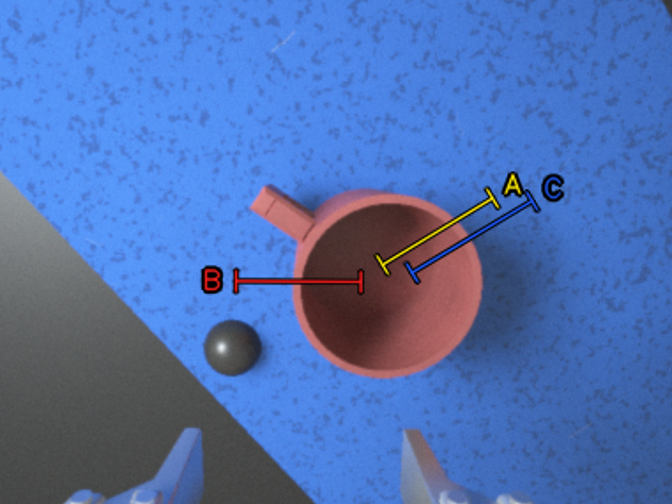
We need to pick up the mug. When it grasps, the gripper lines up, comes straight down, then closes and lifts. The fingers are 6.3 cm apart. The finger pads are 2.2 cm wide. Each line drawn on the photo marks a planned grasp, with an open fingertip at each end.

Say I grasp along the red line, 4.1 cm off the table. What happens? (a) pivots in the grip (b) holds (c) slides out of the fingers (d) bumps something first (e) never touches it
b
